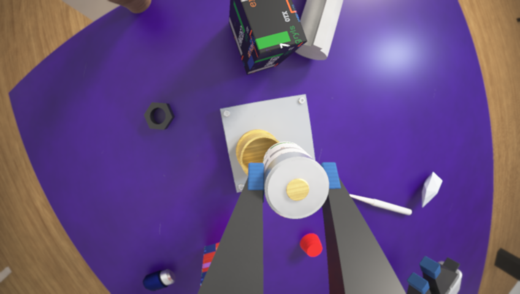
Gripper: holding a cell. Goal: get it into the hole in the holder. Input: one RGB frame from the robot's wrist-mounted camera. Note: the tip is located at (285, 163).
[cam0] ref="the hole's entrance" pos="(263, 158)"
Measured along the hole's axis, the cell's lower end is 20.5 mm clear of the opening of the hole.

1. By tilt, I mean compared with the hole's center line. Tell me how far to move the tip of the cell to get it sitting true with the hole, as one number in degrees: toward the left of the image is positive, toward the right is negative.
8°
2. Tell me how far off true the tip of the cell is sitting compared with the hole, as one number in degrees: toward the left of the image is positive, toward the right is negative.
-8°
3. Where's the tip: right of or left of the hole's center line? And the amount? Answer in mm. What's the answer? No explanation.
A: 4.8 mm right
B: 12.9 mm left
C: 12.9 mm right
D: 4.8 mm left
C
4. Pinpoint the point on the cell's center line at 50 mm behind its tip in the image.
(294, 183)
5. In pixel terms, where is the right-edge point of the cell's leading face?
(306, 163)
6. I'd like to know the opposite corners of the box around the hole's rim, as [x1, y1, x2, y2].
[242, 137, 284, 179]
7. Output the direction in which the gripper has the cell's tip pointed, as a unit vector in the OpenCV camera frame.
[0.00, -0.14, 0.99]
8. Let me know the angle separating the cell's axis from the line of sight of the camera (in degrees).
14 degrees
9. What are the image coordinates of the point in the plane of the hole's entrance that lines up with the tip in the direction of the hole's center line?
(279, 158)
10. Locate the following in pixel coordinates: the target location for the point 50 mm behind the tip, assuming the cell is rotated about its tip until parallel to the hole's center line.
(307, 183)
